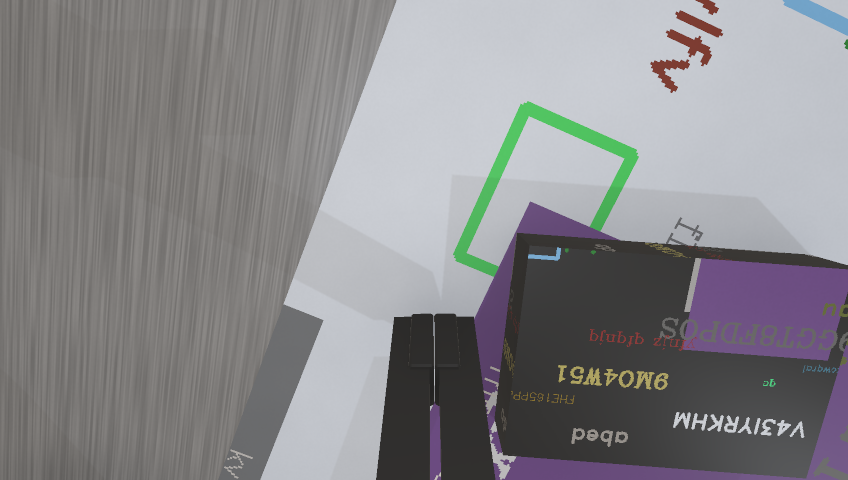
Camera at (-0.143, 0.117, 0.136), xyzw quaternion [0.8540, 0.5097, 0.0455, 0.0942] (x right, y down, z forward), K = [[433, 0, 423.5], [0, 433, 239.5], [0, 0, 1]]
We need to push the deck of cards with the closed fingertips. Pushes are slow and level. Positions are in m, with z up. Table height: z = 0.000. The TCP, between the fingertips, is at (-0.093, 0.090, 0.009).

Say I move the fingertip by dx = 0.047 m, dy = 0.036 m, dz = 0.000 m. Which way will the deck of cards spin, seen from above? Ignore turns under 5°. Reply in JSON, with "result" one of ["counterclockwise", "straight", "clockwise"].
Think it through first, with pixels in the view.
The push goes from (434, 332) to (601, 402).
In the view, it goes mostly right.
The center of mass is at (658, 353).
The push's line passes below the center of mass.
Pushing right, below the center of mass, turns it counterclockwise.
Answer: {"result": "counterclockwise"}
